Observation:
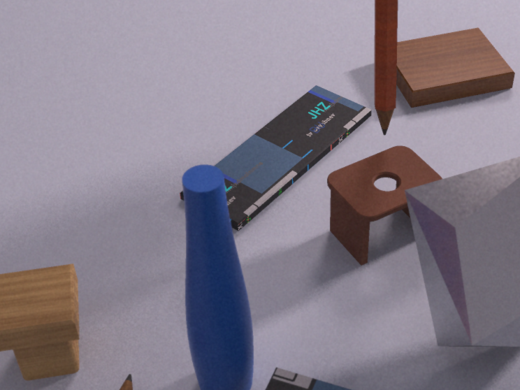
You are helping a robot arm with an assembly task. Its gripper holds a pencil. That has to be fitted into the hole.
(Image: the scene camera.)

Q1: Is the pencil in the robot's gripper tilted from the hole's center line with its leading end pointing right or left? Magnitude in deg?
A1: 3° right

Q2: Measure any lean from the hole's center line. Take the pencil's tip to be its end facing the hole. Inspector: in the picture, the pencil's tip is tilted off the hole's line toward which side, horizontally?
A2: Right

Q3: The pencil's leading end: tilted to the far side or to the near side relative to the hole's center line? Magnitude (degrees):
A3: 7° to the near side

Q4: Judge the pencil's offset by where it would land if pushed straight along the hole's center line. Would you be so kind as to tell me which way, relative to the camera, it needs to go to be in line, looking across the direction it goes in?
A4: Toward the camera

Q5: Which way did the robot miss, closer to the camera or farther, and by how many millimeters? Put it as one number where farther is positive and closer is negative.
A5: +24.7 mm

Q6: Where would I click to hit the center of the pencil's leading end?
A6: [384, 134]

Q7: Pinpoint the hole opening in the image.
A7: [386, 181]

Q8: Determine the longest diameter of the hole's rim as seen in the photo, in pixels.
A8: 26

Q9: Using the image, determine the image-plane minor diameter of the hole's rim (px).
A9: 17

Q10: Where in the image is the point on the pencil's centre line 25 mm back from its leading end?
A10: [385, 79]

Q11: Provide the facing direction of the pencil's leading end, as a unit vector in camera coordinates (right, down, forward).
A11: [0.05, 0.79, 0.61]

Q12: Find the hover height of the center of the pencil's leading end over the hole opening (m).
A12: 0.0031

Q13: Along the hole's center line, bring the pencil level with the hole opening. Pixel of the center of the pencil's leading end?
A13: [384, 140]
